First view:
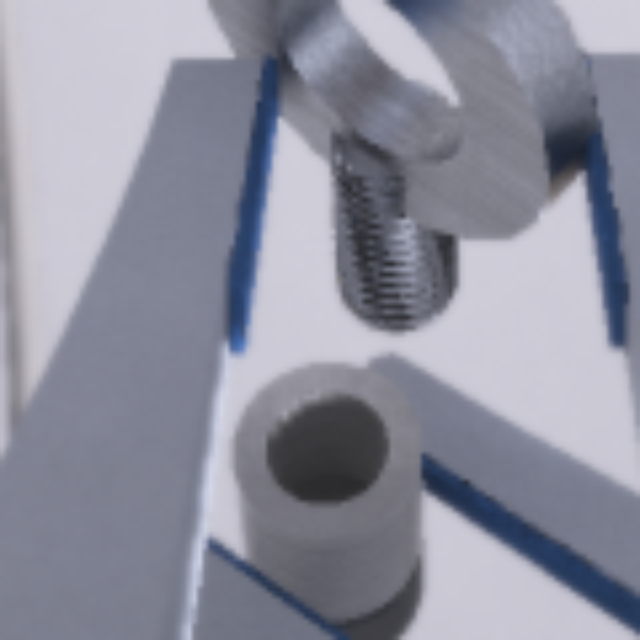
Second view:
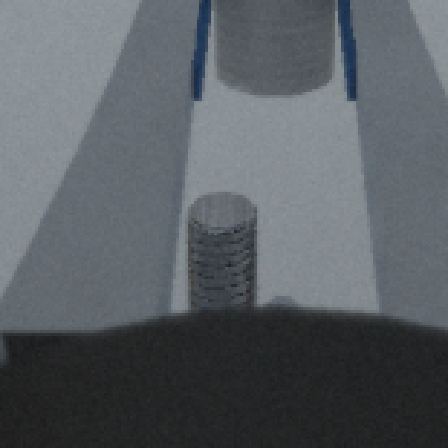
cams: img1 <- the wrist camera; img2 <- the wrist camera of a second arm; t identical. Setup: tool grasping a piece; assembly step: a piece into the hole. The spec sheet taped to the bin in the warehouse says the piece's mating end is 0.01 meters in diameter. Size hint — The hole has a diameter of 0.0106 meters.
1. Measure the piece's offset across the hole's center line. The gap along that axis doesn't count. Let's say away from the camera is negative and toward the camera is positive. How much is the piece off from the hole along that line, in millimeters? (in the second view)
+2.1 mm
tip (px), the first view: x=397, y=282
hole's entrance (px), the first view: x=327, y=447
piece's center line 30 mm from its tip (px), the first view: x=392, y=56
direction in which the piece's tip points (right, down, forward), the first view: [-0.01, 0.71, 0.70]
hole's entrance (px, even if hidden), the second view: x=274, y=70
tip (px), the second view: x=221, y=209
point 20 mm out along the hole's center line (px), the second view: x=274, y=206
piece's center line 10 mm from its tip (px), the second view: x=222, y=275
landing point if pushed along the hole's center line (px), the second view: x=220, y=77
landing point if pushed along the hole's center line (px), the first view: x=400, y=401
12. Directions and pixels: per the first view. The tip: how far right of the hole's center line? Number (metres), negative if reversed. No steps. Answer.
0.0065
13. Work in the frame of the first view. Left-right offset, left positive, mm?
-6.5 mm
